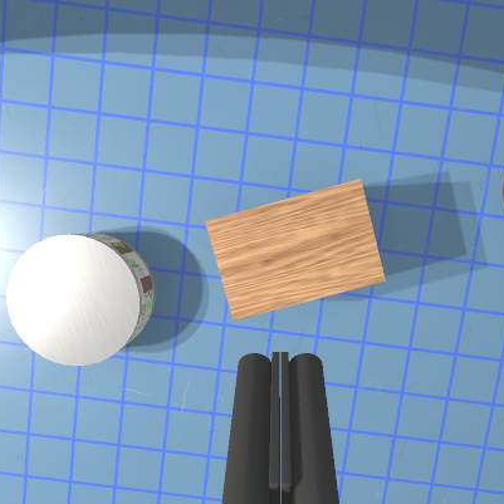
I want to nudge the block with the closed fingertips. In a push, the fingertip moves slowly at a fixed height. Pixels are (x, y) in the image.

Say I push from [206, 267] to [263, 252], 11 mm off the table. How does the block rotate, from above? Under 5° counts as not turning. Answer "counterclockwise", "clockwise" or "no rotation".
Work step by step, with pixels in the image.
In the image, it goes mostly right.
The center of mass is at [293, 247].
The push's line passes through the center of mass.
Pushing right, through the center of mass, slides it with almost no turn.
Answer: no rotation
